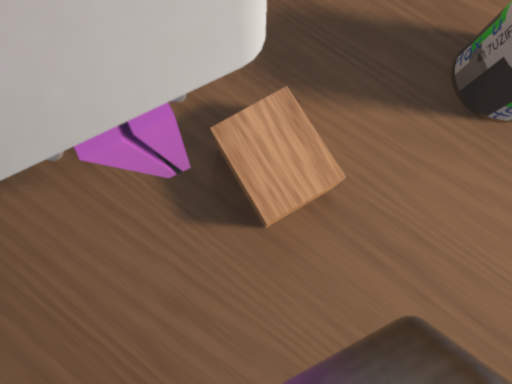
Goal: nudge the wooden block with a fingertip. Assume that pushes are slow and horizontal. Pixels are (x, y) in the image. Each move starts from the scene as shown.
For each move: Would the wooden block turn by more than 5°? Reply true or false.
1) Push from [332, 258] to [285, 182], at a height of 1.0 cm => false
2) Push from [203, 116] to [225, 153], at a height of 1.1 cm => true
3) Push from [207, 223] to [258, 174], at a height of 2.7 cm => false
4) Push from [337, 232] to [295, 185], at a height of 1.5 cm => false
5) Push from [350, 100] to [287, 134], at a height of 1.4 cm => true
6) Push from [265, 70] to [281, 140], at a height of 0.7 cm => true
